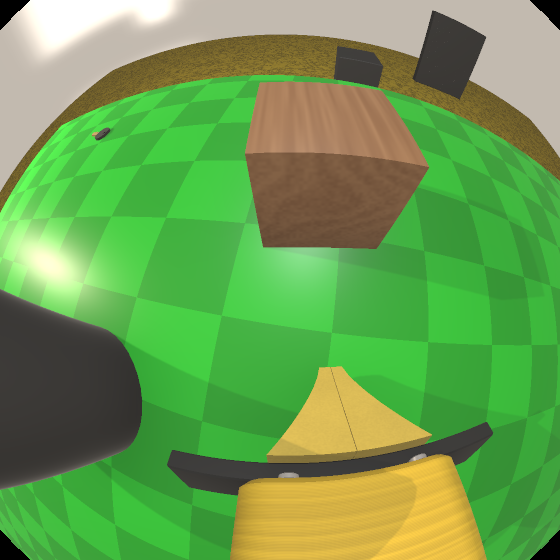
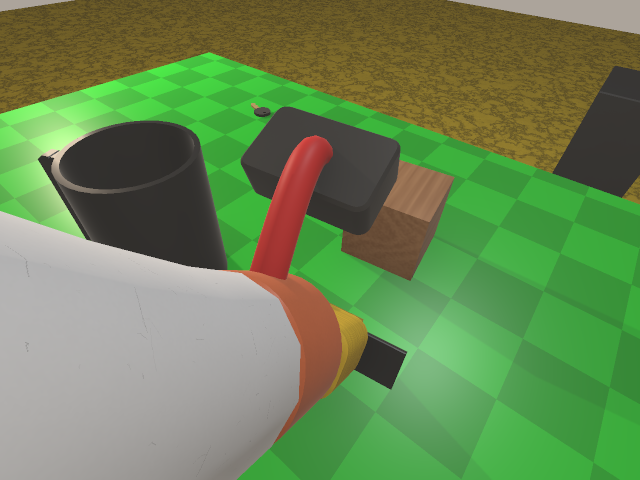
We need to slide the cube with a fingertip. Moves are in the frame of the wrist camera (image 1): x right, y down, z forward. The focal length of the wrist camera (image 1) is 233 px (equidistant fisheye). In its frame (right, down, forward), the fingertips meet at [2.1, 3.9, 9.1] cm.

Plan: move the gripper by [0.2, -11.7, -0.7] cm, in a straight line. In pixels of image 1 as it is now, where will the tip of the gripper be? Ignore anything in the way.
[329, 107]

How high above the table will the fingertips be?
5.3 cm

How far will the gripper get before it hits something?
About 6.5 cm

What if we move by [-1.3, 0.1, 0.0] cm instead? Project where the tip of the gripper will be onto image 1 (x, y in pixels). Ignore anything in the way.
[298, 375]

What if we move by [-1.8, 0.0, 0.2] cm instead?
[285, 372]

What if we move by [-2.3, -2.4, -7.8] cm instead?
[245, 478]
